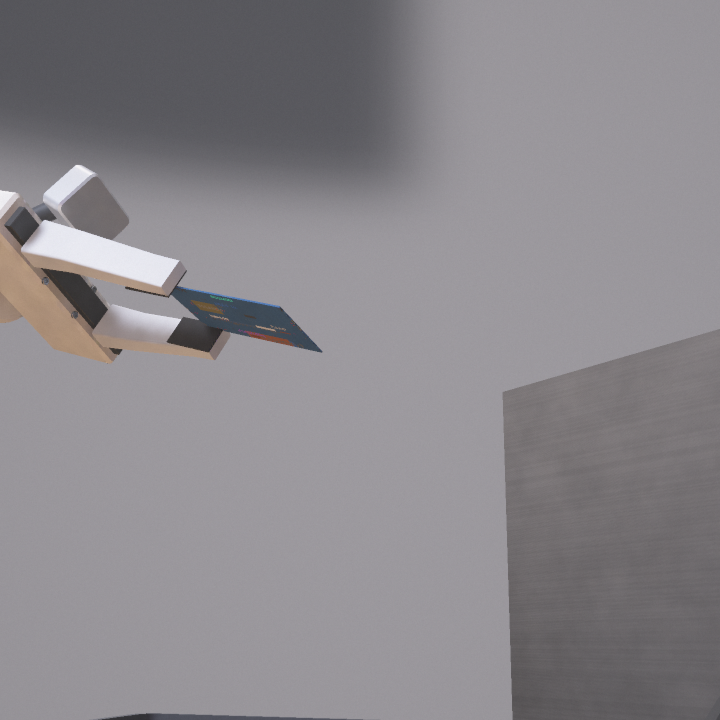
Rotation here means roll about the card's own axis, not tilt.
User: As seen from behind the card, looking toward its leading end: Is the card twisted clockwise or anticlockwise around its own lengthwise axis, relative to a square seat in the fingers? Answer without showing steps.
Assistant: clockwise
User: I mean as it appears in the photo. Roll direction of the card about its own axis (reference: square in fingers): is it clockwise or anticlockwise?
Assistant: anticlockwise
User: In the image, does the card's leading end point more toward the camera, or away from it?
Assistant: toward
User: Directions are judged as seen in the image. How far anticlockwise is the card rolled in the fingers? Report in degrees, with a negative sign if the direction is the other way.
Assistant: 10
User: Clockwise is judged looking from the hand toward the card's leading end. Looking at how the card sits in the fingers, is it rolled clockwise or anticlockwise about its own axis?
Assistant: clockwise
